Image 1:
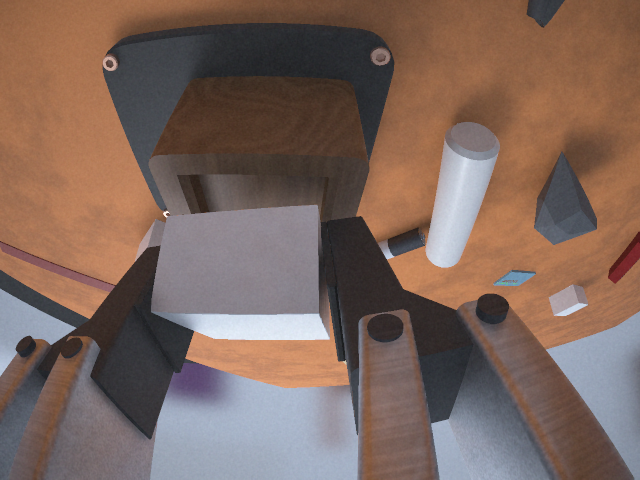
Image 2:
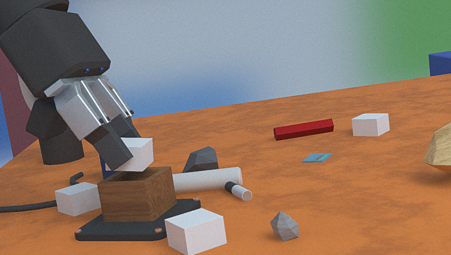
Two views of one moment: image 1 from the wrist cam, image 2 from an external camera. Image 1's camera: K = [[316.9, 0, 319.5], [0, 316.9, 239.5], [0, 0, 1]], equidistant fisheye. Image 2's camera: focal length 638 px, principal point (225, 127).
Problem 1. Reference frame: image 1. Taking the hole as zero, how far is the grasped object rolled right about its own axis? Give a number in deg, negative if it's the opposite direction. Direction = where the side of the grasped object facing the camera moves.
-10
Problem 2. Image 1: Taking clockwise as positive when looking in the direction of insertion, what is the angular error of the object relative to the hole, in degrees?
-10°
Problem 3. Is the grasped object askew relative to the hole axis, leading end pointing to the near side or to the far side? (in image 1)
near side
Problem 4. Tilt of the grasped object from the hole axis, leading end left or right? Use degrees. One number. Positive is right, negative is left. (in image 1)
-1
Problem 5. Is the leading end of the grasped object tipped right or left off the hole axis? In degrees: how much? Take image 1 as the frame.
left, 1 degree
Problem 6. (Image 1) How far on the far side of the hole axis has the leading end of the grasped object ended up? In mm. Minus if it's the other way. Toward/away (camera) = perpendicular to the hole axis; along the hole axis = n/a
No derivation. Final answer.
-3.3
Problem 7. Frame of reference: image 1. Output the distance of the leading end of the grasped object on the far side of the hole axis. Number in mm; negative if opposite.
-3.3
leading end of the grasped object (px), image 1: (257, 243)
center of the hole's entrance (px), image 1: (260, 223)
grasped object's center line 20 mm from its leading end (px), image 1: (252, 322)
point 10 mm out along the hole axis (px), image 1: (257, 254)
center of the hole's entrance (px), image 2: (134, 174)
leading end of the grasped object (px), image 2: (130, 165)
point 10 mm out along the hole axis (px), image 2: (133, 164)
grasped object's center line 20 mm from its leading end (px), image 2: (128, 144)
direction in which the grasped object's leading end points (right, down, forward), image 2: [0.02, 0.98, 0.22]
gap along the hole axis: 8.7 mm
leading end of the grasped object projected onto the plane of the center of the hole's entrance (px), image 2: (131, 175)
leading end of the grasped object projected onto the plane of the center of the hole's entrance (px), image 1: (260, 216)
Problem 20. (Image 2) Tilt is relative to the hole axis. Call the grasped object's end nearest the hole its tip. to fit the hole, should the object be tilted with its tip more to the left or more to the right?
right
